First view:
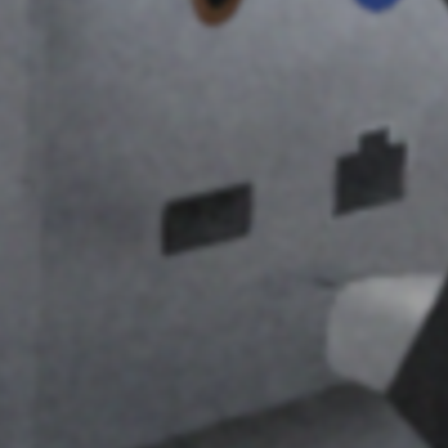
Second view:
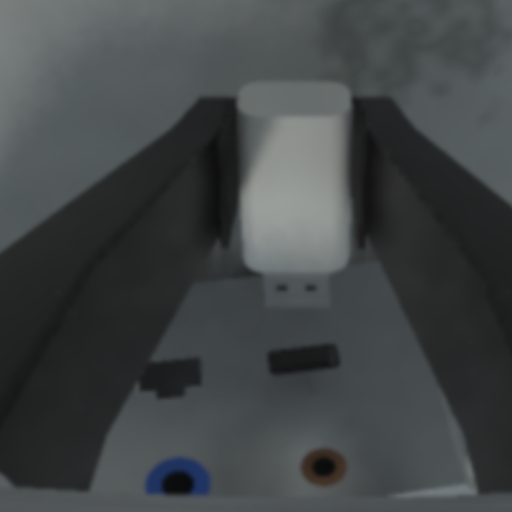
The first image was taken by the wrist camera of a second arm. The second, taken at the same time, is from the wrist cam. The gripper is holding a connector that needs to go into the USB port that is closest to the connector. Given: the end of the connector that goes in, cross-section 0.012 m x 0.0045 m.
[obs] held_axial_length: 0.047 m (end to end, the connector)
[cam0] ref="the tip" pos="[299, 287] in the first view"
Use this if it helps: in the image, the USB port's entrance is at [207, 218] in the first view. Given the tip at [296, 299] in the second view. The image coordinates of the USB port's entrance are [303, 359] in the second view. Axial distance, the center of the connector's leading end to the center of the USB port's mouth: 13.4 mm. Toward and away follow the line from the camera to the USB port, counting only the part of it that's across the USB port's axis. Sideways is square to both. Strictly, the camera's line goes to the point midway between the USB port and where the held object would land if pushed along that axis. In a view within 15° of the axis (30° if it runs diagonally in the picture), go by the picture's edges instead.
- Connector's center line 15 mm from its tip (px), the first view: [409, 330]
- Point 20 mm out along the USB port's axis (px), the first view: [347, 270]
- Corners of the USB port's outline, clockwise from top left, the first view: [167, 206], [249, 187], [246, 230], [165, 251]
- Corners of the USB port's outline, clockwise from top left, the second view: [270, 353], [333, 345], [337, 365], [273, 372]
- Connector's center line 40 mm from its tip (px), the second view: [294, 133]
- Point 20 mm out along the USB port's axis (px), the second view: [301, 290]
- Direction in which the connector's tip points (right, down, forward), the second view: [0.00, 0.79, 0.62]
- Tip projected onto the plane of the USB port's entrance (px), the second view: [298, 344]
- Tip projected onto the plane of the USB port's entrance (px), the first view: [208, 252]
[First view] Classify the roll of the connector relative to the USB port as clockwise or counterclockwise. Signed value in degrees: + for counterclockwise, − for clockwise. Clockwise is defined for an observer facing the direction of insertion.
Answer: -8
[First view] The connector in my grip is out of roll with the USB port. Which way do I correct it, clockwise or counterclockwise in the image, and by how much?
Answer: Counterclockwise, by 8°.
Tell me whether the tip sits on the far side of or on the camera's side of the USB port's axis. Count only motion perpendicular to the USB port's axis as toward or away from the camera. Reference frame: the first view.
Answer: Far side
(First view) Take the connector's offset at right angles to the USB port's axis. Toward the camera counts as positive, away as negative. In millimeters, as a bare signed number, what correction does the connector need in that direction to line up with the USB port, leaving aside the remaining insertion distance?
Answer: 2.0
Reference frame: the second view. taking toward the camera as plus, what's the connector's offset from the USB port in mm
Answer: -3.8 mm
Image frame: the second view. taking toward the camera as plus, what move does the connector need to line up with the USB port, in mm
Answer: +3.8 mm
